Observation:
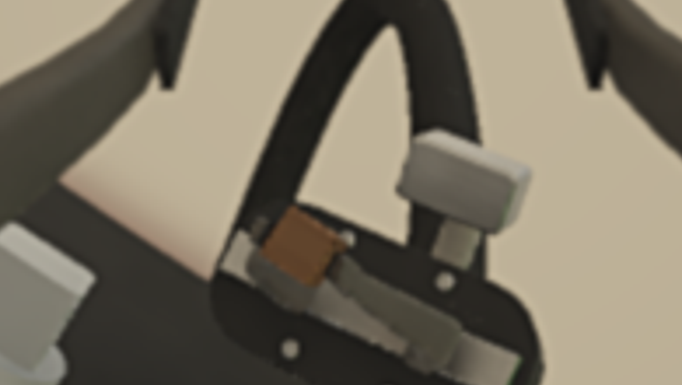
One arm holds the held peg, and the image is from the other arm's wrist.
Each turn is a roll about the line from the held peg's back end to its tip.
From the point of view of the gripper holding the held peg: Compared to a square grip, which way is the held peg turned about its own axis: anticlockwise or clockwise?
anticlockwise
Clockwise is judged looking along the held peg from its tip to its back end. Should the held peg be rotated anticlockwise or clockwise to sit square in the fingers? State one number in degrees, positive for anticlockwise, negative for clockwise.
8.9
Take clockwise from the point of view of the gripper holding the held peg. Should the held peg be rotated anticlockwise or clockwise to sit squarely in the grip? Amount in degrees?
clockwise, 8.9°
